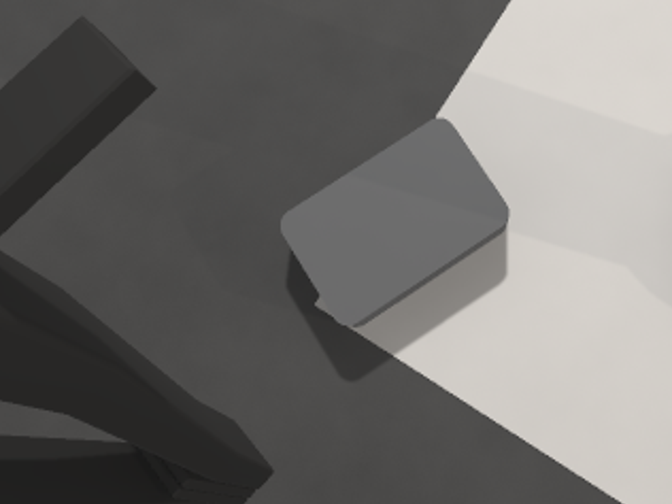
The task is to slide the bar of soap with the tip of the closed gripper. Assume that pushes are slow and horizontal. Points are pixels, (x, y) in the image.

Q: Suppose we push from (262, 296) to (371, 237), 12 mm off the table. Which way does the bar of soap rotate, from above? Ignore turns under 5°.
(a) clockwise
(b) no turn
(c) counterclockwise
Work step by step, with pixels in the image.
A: In the image, it goes mostly right.
The center of mass is at (397, 223).
The push's line passes through the center of mass.
Pushing right, through the center of mass, slides it with almost no turn.
Answer: b
